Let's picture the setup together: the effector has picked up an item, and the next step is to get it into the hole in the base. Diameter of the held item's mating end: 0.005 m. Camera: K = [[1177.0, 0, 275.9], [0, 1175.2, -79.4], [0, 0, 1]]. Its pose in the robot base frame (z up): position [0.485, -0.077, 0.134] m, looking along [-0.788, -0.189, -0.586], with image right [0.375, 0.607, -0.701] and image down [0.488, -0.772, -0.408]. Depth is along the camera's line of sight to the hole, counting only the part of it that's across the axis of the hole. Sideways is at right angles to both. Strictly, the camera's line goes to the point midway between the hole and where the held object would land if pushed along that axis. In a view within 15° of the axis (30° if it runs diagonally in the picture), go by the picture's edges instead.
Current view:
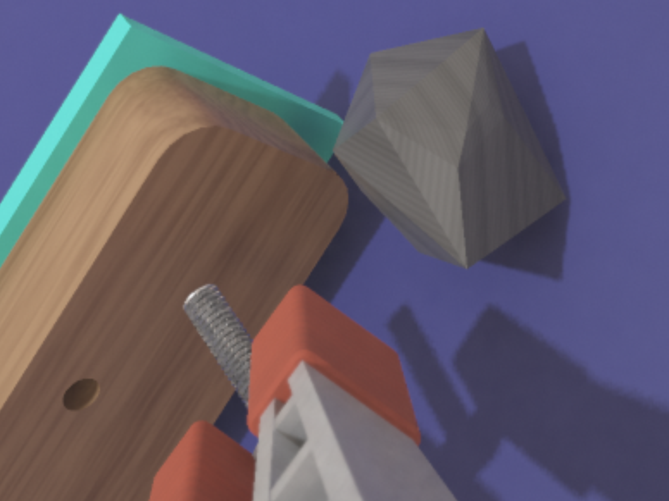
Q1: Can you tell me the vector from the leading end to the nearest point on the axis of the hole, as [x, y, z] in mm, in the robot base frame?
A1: [4.4, -24.8, -4.5]

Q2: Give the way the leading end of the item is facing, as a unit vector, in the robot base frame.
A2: [-0.96, 0.02, 0.29]

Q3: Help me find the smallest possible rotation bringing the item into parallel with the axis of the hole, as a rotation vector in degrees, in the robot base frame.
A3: [3, -17, 11]

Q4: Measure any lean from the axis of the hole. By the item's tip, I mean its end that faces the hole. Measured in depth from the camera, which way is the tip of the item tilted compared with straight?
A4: Toward the camera

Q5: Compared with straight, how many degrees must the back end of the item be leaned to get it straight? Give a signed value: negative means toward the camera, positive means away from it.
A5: -20°

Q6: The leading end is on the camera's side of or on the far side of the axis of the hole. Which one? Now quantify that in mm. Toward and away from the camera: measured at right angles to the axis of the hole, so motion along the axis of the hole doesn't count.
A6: camera's side, 17.4 mm

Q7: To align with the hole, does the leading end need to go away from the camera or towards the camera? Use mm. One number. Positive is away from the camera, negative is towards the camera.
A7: 17.4

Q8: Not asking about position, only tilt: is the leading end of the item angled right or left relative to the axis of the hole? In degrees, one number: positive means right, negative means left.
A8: 0

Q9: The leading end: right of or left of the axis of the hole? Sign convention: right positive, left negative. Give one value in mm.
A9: 18.8

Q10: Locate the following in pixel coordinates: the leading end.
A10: [199, 297]

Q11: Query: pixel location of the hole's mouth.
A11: [81, 394]

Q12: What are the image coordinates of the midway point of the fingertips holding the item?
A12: [276, 419]

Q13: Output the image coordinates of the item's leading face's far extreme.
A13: [203, 304]

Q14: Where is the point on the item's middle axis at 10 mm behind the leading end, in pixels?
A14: [243, 363]

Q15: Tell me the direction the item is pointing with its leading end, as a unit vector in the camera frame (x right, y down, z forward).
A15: [-0.55, -0.60, 0.58]

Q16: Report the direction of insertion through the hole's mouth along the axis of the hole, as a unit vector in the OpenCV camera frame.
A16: [-0.48, -0.34, 0.81]

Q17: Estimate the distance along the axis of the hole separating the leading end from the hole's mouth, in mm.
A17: 14.4 mm

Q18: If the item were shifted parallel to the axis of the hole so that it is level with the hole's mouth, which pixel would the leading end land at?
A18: [153, 231]

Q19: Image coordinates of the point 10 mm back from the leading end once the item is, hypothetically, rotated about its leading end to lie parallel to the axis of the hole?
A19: [236, 349]
